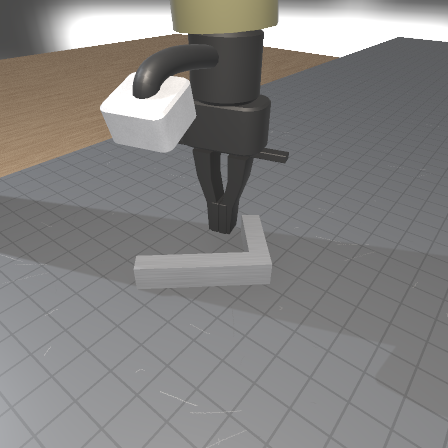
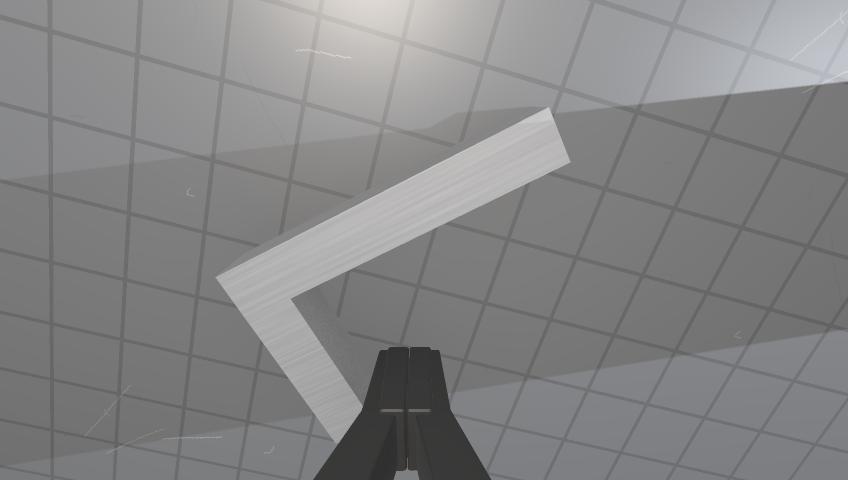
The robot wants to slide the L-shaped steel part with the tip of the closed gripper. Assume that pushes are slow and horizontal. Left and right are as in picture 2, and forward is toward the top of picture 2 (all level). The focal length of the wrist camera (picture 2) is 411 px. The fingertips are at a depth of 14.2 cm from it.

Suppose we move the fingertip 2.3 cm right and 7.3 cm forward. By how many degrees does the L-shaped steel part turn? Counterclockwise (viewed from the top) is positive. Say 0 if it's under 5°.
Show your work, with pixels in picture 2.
The push goes from [409, 372] to [487, 158].
In picture 2, it goes mostly up.
The center of mass is at [364, 265]. Projected to the push's height, it's at [361, 272].
The push's line passes right of the center of mass.
Pushing up, right of the center of mass, turns it counterclockwise.
Answer: 17
